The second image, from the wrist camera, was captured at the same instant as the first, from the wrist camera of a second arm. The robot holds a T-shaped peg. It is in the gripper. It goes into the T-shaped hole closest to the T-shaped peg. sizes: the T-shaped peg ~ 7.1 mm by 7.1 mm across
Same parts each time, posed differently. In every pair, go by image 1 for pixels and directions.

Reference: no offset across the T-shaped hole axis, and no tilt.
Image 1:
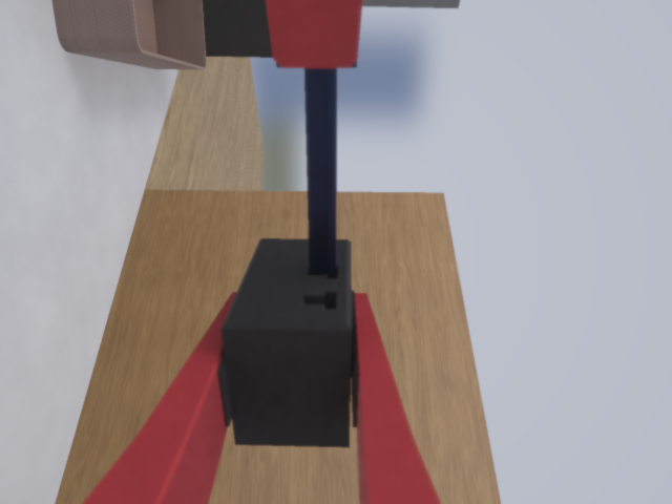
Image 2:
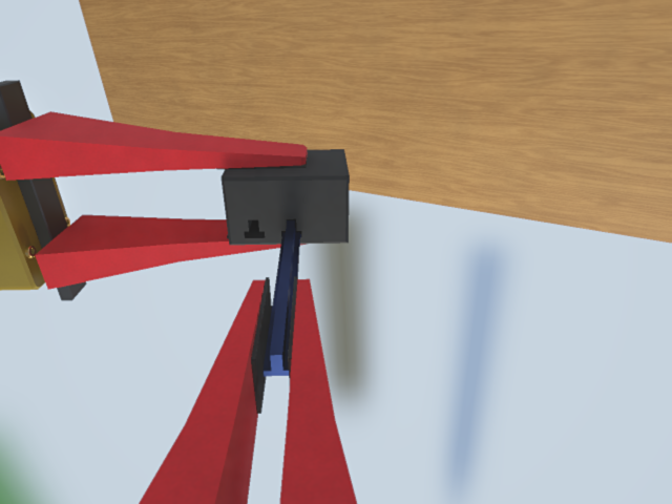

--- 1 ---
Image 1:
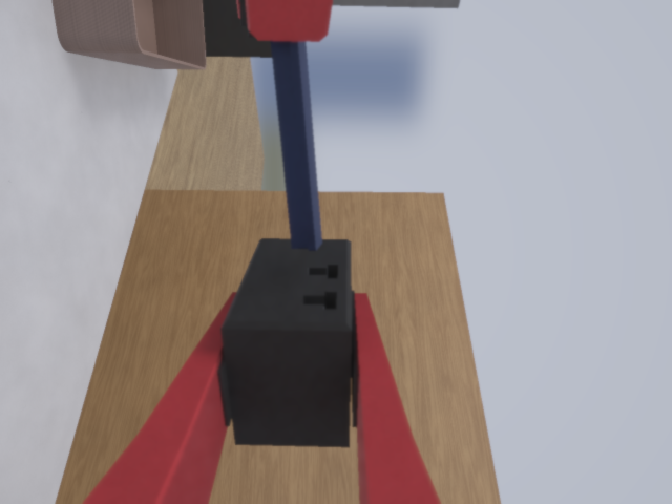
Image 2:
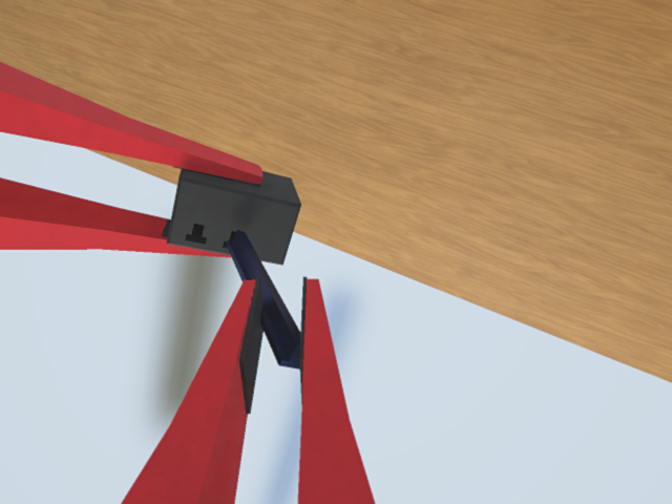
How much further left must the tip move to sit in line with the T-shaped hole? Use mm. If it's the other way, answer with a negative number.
-4
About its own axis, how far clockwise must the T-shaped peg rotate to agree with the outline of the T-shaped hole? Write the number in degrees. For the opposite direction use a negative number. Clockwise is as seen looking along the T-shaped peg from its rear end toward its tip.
-9.9

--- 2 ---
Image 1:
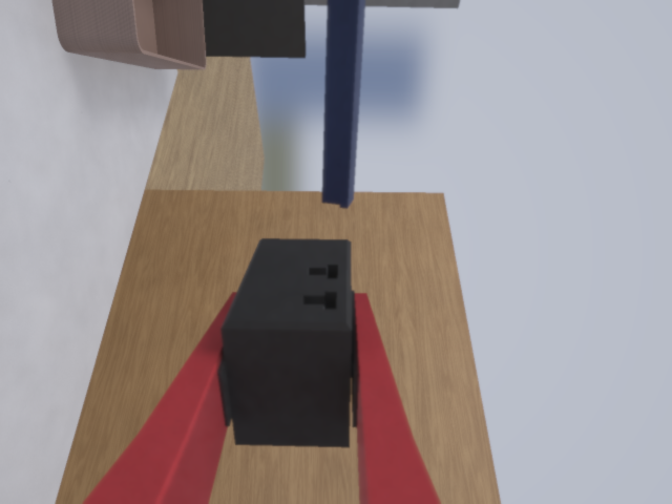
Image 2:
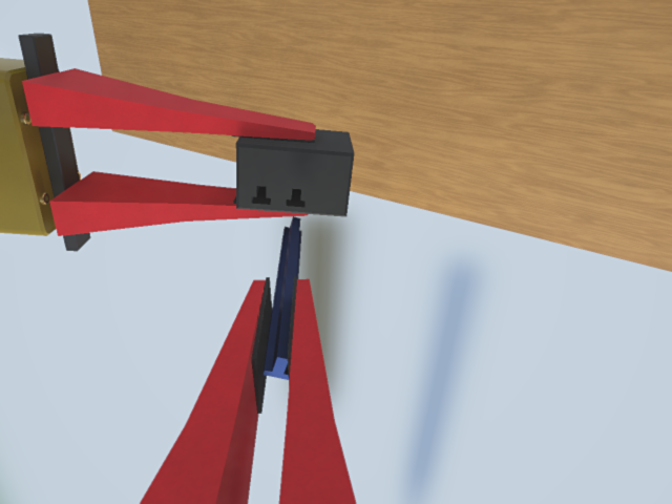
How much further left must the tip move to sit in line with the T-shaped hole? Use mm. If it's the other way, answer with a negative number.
4
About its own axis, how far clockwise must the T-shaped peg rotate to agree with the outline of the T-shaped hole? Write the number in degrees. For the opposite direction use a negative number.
-12.3
